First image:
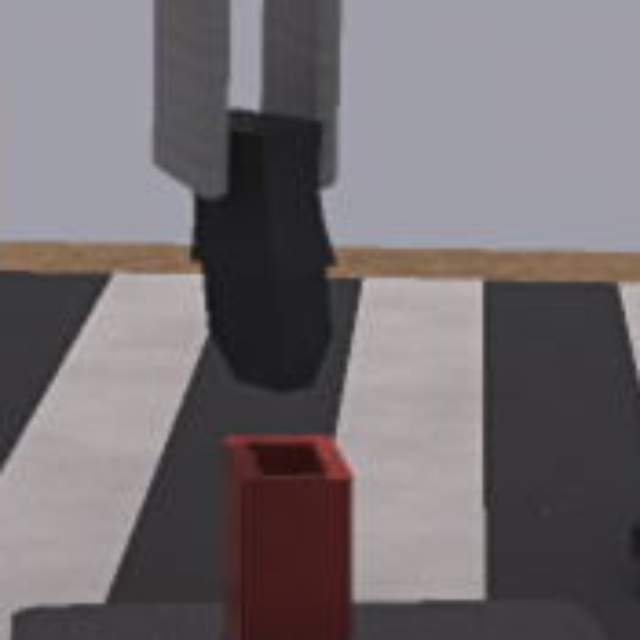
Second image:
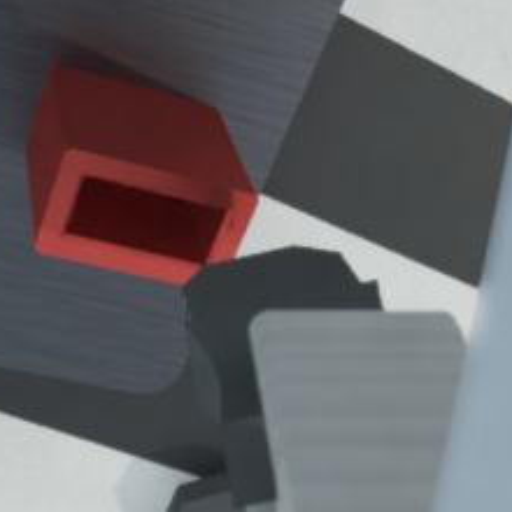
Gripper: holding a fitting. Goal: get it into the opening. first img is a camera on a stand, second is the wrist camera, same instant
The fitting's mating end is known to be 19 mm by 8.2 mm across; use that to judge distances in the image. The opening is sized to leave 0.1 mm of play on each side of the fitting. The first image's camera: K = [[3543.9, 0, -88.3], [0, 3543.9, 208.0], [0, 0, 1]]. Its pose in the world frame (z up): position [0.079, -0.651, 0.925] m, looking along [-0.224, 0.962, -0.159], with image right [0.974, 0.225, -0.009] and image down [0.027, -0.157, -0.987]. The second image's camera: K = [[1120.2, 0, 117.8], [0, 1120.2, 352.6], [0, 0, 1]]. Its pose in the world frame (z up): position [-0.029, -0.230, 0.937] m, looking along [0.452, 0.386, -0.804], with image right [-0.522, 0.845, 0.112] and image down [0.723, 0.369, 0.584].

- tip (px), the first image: x=274, y=383
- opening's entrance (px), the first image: x=288, y=457
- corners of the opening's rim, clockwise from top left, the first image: x=250, y=441, x=310, y=441, x=327, y=473, x=264, y=473
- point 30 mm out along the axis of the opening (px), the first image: x=289, y=241
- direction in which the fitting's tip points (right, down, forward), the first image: [0.11, 0.98, 0.19]
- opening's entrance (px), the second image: x=147, y=224
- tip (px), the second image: x=251, y=272
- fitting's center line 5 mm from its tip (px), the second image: x=260, y=290
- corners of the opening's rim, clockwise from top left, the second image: x=84, y=177, x=228, y=212, x=205, y=267, x=64, y=235
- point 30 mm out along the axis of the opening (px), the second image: x=184, y=364
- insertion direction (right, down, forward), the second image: [-0.11, -0.58, 0.80]
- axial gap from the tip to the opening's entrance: 8 mm
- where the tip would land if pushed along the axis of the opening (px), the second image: x=238, y=241
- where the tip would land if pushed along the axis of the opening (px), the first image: x=274, y=437
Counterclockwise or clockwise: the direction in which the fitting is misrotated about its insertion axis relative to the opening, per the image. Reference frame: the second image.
counterclockwise
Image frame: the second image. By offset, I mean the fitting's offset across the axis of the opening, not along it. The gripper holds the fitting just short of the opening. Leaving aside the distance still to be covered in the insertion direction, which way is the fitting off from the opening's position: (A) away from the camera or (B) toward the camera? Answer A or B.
A
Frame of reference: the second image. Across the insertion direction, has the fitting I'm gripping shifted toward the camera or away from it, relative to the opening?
It has shifted away from the camera.
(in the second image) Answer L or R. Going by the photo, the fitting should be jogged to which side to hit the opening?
L
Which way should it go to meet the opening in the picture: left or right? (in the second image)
Left
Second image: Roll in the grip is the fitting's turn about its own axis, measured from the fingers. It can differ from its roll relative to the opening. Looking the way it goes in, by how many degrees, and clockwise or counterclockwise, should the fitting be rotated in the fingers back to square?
It should be rotated 10° clockwise back to square.
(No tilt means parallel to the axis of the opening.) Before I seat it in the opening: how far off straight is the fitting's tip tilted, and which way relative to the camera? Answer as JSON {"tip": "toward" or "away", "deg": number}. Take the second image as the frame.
{"tip": "away", "deg": 6}
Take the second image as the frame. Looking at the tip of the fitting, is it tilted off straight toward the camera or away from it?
Away
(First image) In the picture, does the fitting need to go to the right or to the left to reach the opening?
It needs to go to the right.
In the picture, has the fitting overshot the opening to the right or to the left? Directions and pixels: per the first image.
It has overshot to the left.
